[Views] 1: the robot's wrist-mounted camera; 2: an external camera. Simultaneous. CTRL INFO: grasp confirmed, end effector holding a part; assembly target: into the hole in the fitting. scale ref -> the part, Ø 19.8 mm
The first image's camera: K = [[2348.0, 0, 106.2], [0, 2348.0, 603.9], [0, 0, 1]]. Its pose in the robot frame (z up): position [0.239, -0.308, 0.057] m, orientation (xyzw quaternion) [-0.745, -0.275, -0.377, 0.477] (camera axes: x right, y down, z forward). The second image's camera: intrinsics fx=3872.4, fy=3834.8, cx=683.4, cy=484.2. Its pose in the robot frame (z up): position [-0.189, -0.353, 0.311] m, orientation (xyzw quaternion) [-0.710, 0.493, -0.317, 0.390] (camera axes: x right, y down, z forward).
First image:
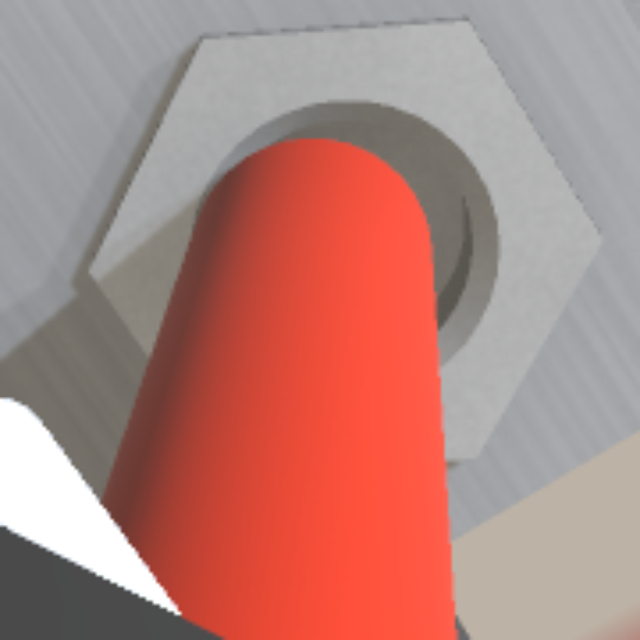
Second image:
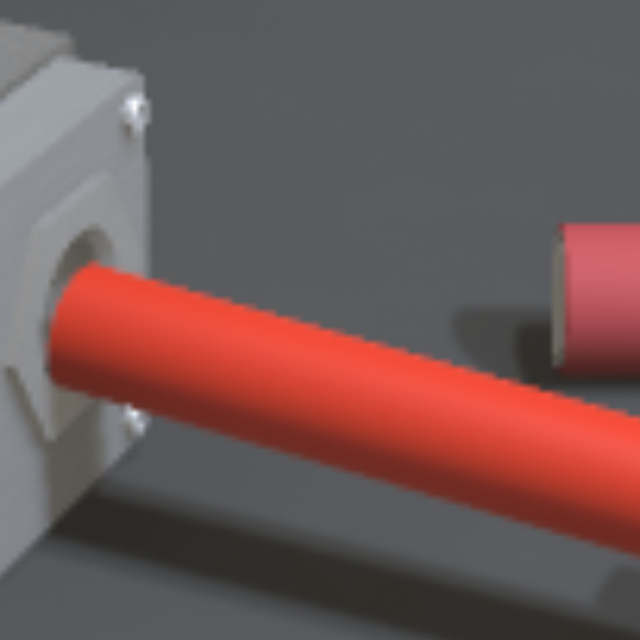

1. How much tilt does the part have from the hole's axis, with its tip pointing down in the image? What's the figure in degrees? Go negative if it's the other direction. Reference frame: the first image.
+0.4

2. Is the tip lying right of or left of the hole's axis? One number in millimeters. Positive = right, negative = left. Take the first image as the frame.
-3

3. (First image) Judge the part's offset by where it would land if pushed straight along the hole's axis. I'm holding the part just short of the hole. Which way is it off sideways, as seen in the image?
Left.

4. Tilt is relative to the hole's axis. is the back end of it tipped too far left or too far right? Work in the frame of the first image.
left
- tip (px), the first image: [310, 258]
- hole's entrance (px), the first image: [343, 255]
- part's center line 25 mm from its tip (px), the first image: [299, 341]
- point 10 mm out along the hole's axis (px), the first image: [348, 287]
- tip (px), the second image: [79, 326]
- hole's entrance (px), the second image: [79, 308]
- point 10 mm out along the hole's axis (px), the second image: [139, 321]
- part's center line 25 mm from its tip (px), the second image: [227, 369]
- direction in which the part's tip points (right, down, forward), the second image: [-0.93, -0.27, 0.26]
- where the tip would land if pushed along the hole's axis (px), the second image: [75, 325]
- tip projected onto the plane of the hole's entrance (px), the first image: [310, 256]

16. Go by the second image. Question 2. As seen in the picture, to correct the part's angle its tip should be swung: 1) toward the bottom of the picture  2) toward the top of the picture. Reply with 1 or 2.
1
